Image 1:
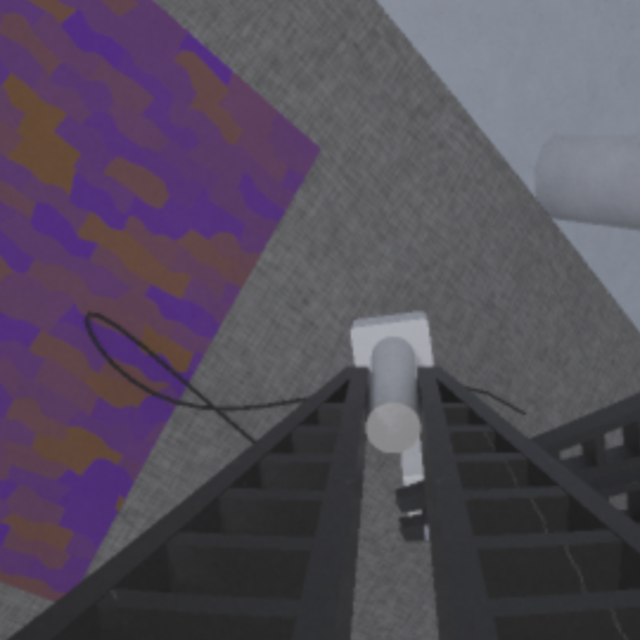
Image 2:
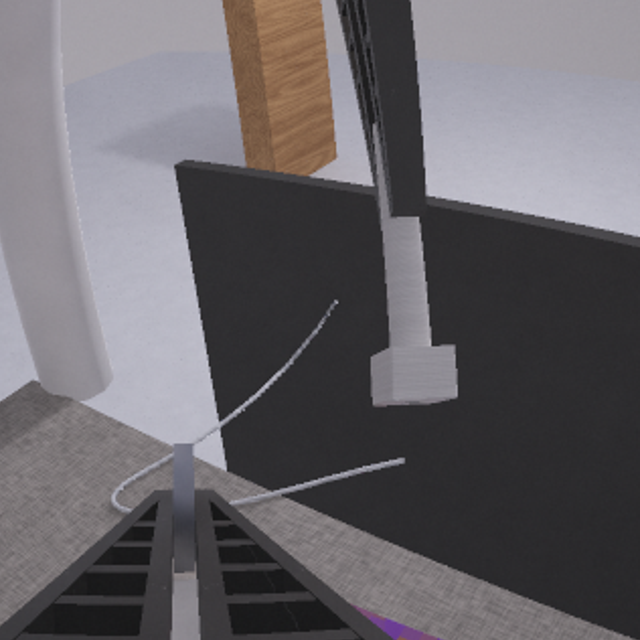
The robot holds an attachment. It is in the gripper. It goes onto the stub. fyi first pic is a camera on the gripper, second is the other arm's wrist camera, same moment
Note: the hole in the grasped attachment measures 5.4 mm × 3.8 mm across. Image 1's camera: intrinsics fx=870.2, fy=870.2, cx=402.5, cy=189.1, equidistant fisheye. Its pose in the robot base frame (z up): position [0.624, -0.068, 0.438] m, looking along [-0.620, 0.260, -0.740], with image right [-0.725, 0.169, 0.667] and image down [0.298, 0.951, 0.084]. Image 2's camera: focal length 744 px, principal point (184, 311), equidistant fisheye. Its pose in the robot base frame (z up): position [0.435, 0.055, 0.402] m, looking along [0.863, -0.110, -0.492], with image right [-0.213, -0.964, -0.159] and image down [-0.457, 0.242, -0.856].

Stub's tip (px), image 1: (436, 531)
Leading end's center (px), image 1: (393, 346)
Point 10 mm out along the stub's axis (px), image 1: (439, 550)
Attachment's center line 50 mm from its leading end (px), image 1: (393, 418)
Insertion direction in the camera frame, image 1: [-0.02, -0.01, 1.00]
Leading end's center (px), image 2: (414, 402)
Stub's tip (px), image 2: (183, 443)
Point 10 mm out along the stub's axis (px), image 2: (182, 385)
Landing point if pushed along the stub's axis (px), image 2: (415, 436)
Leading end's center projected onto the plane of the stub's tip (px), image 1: (392, 340)

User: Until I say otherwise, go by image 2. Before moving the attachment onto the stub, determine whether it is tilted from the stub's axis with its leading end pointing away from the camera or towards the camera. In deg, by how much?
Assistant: 0°

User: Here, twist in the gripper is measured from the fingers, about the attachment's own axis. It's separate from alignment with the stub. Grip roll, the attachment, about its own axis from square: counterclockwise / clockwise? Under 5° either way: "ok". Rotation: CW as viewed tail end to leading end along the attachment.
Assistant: Counterclockwise

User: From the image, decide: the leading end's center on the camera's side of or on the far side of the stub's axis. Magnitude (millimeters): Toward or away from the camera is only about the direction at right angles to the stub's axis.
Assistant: Far side, 11.0 mm
